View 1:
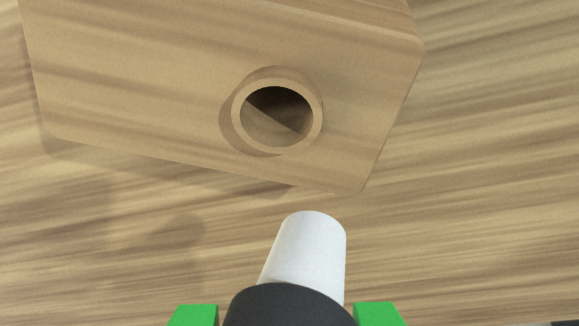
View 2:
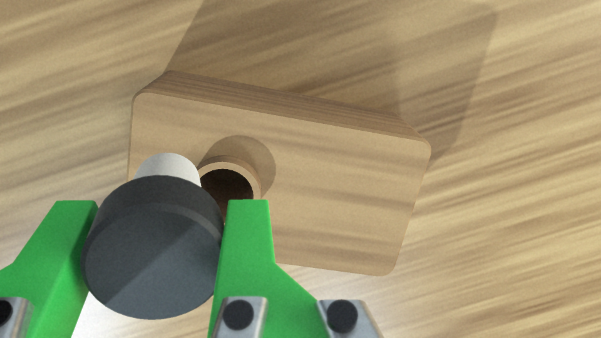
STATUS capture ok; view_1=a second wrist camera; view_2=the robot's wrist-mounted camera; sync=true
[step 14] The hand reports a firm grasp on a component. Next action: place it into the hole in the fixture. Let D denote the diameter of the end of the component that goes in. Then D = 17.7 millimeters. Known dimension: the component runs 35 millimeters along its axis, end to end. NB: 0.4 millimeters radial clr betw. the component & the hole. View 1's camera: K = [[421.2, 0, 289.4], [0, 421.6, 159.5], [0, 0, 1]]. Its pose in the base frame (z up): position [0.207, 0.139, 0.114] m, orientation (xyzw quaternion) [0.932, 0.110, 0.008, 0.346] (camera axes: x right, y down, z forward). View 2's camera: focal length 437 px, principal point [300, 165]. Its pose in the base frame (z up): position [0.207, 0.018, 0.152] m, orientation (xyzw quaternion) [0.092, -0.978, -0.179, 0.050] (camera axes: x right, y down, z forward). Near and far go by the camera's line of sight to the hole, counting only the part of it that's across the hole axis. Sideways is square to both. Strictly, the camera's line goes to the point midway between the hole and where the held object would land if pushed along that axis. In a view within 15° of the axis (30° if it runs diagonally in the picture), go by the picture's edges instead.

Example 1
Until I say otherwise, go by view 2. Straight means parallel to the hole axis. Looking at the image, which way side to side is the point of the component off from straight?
Left

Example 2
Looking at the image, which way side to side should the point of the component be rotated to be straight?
Right

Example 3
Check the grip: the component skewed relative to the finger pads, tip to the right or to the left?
Left

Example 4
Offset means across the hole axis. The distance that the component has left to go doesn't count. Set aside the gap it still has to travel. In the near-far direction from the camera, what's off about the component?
It's too near the camera.

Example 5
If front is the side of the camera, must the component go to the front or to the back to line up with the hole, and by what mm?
To the back, 10.3 mm.

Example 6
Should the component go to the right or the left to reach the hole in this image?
The right
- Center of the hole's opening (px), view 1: [276, 118]
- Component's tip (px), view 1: [313, 234]
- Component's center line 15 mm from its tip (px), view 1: [300, 289]
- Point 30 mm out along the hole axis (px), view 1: [263, 206]
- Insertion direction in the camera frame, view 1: [0.06, -0.65, 0.76]
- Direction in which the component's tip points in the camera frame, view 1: [0.21, -0.59, 0.78]
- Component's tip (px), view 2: [167, 181]
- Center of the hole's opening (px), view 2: [223, 196]
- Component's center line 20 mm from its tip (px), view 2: [162, 223]
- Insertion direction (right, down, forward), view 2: [-0.07, -0.36, 0.93]
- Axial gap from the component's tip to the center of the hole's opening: 2.36 cm
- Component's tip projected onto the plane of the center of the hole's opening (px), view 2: [185, 149]
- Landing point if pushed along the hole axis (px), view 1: [314, 167]
